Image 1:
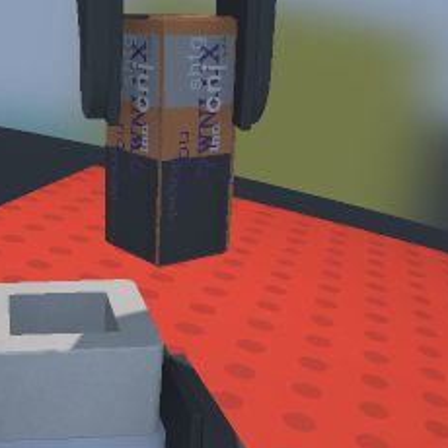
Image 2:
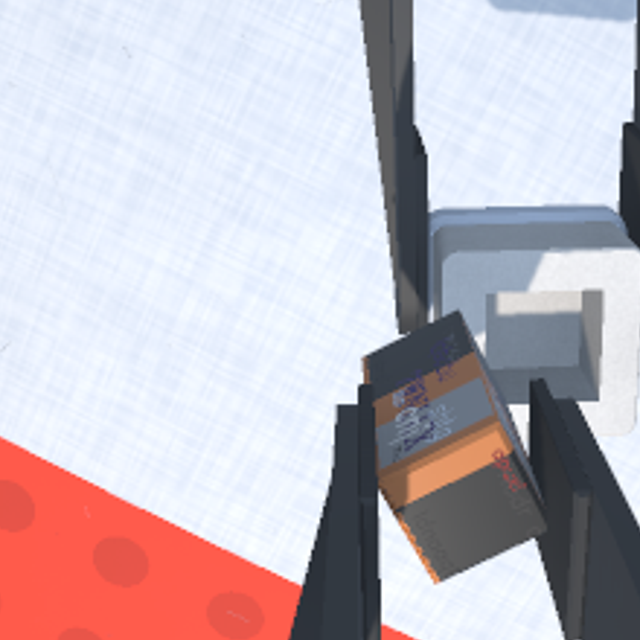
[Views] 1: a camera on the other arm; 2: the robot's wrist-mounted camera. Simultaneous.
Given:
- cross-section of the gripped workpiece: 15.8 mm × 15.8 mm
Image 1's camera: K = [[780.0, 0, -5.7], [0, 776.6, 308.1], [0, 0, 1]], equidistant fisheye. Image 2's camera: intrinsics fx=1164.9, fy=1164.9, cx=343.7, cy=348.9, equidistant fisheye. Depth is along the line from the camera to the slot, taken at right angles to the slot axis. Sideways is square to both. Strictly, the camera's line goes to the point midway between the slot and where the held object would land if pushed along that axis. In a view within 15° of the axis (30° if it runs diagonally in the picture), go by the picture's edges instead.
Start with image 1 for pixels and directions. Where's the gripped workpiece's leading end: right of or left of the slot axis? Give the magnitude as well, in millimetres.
right, 18.6 mm
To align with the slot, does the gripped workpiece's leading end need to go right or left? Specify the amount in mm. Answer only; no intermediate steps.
left, 18.6 mm
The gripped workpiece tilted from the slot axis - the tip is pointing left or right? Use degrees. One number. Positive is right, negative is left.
0
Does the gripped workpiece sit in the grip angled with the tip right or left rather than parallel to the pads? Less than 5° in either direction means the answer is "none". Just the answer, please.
none
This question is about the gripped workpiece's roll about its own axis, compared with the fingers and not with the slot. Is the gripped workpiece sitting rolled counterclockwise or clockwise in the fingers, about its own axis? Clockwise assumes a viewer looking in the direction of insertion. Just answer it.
counterclockwise
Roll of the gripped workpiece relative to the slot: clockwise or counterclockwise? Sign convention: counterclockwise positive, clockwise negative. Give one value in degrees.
26
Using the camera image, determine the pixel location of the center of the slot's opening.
(61, 312)
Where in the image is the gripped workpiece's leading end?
(166, 248)
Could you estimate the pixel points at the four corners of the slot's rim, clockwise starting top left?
(8, 294), (105, 291), (120, 331), (10, 335)
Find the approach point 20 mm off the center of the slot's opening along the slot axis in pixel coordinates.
(60, 205)
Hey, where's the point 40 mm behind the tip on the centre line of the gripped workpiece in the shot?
(171, 20)
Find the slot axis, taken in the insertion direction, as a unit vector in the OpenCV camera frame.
[0.03, 0.92, 0.39]
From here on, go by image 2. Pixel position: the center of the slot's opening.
(544, 348)
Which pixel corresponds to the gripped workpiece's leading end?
(433, 376)
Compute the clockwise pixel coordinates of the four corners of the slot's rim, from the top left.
(485, 293), (604, 289), (599, 400), (484, 406)
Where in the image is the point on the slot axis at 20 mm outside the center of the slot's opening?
(569, 397)
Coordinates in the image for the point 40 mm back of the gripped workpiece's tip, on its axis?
(466, 504)
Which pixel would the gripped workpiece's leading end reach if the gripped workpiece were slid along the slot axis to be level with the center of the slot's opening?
(426, 348)
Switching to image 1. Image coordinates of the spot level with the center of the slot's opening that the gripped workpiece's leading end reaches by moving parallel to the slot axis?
(163, 310)
